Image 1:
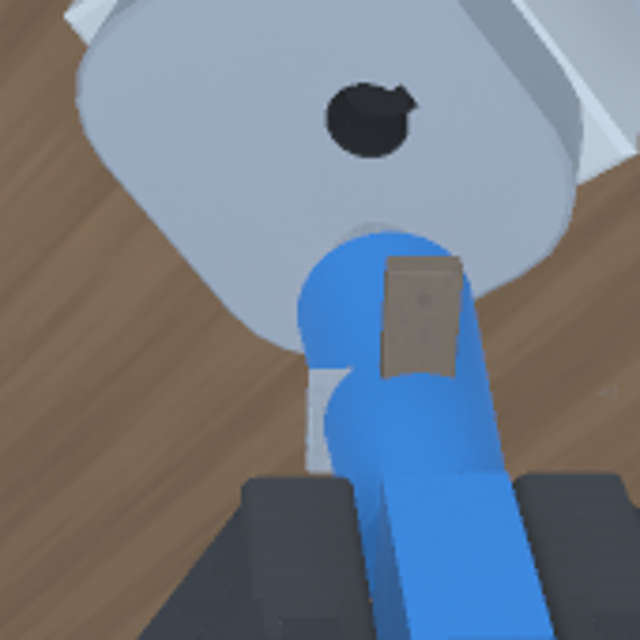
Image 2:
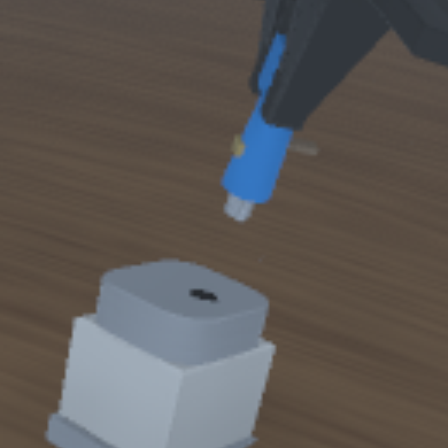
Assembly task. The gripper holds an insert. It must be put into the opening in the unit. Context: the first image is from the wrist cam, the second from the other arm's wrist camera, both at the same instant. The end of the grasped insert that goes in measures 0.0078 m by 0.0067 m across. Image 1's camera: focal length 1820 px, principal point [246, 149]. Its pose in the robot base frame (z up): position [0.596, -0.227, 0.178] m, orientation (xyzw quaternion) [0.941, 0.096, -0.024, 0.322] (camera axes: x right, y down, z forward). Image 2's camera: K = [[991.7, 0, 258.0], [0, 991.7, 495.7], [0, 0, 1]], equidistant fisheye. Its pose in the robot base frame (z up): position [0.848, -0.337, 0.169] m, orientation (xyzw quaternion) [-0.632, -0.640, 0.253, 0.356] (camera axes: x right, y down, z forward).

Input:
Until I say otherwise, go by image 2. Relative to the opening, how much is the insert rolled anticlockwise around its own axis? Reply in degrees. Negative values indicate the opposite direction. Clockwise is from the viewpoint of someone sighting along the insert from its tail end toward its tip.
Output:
-40
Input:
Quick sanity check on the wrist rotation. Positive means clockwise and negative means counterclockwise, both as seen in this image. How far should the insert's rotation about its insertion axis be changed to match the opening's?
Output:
-40°
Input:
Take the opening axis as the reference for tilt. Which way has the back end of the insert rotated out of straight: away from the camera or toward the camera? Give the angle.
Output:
Toward the camera, 14°
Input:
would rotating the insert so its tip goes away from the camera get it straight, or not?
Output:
no
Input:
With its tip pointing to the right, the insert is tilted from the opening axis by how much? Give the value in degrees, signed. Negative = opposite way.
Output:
-7
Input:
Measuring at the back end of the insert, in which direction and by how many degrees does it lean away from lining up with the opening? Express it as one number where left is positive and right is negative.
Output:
-7°
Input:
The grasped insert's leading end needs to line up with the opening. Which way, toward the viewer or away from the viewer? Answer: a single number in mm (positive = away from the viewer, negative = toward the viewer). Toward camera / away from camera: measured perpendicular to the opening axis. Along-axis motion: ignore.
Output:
3.7
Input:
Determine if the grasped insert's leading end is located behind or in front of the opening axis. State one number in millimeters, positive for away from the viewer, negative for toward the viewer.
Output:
-3.7
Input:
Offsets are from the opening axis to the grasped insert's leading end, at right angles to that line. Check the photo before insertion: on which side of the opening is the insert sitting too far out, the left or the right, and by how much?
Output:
The right, 3.4 mm
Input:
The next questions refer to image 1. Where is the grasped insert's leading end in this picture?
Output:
[373, 257]
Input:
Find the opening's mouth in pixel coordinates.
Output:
[367, 121]
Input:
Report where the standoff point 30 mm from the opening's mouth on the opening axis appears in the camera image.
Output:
[303, 307]
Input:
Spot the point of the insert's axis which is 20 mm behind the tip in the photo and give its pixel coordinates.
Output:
[406, 410]
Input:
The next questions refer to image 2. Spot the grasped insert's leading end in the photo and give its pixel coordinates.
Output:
[236, 212]
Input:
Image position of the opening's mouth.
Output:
[203, 295]
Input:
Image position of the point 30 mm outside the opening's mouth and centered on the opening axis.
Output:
[228, 189]
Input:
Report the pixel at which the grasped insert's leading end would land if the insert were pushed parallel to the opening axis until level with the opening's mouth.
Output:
[214, 302]
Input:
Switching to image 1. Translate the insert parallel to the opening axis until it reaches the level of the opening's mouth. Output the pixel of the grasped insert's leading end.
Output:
[418, 105]
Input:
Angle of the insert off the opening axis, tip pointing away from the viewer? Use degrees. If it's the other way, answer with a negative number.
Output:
6
